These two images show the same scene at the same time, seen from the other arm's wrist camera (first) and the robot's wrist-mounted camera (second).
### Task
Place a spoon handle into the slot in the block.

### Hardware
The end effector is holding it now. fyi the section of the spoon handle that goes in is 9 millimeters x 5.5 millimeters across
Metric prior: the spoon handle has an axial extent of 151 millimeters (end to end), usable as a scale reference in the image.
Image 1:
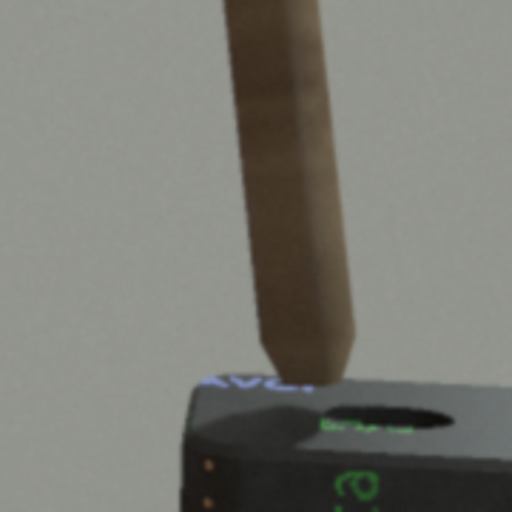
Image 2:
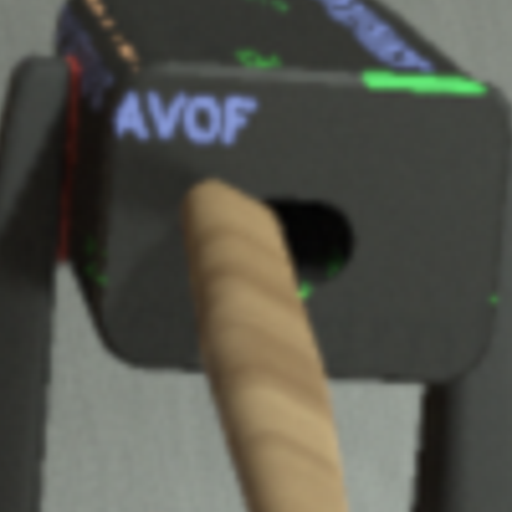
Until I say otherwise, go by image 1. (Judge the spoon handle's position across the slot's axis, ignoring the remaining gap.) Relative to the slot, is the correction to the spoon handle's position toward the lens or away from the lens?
Toward the lens
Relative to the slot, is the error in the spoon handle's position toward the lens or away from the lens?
Away from the lens
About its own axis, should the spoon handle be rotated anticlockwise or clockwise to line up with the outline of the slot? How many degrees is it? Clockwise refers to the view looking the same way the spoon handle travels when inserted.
25° anticlockwise
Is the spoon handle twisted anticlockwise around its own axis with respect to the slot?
no
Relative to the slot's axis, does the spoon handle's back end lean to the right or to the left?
left
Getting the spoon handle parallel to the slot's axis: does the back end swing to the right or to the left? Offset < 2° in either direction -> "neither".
right
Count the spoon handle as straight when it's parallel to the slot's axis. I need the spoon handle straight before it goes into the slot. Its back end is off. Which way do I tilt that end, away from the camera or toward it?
Toward the camera.
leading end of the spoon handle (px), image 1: (312, 383)
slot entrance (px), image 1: (389, 416)
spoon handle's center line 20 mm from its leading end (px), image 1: (288, 161)
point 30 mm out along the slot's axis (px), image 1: (401, 73)
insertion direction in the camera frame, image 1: [-0.03, 1.00, 0.02]
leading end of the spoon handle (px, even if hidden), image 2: (227, 213)
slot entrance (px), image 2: (293, 241)
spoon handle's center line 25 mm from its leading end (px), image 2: (242, 279)
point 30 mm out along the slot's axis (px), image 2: (371, 352)
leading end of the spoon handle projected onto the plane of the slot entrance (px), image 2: (223, 207)
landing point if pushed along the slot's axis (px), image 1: (311, 405)
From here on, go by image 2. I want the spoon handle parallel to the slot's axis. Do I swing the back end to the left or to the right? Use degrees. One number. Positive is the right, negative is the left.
8
